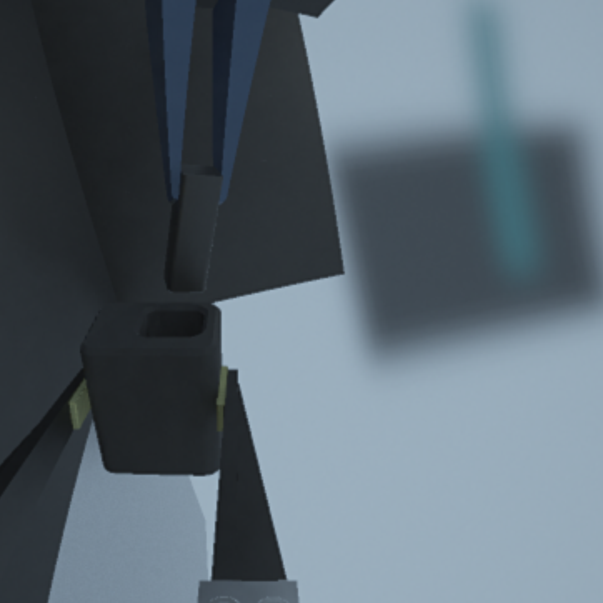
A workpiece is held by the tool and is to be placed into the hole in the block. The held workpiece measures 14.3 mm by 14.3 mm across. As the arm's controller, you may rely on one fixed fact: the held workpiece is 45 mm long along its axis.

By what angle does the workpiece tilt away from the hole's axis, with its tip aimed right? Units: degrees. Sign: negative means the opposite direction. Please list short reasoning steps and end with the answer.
Tip at [183, 284]
30 mm back along its center line: [194, 209]
If it were straight, that would be at [180, 207]
The difference has a component of 13.0 px right
At about 2.83 px/mm, that's 13.0 / 2.83 = 4.6 mm
Its tail end leans asin(4.6 / 30) = 9° that way, so its tip points left
So: -9
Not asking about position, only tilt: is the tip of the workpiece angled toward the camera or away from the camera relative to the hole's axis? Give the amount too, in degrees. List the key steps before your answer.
If it were straight, the workpiece would be seen about 67° from end-on
It's seen about 63° from end-on
Its tail end leans 67 - 63 = 4° toward the camera, so its tip points away from the camera
So: Away, 4 degrees
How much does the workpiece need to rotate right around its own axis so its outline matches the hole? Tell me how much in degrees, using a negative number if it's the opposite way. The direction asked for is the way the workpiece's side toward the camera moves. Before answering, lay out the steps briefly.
Across its tip, its midline runs from [165, 283] to [202, 284]
Matched to the hole, that would run from [165, 281] to [202, 286]
So it's rolled about 15° right
So: -15
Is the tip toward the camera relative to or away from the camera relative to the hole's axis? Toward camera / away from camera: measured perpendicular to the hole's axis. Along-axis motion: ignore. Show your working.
Tip at [183, 284], hole at [171, 319]
Gap along the axis ≈ 1.7 mm
Pushed straight in, it lands at [184, 288]
Its miss has a component of 30.8 px away from the camera
Scale that way ≈ 1.2 px/mm
Offset = 30.8 / 1.2 = 25.7 mm
So: Away
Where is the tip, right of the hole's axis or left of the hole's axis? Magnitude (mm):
Right, 4.9 mm
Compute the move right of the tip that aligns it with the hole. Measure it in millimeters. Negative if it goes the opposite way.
-4.9
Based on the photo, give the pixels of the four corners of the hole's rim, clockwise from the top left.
[146, 306], [205, 306], [200, 335], [136, 335]
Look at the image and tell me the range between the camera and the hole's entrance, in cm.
17.5 cm
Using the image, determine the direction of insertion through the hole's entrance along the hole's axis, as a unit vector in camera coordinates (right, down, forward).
[-0.02, 0.82, 0.57]
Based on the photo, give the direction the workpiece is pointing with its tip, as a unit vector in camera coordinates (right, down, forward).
[-0.18, 0.79, 0.59]
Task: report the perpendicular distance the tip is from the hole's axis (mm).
26.2 mm
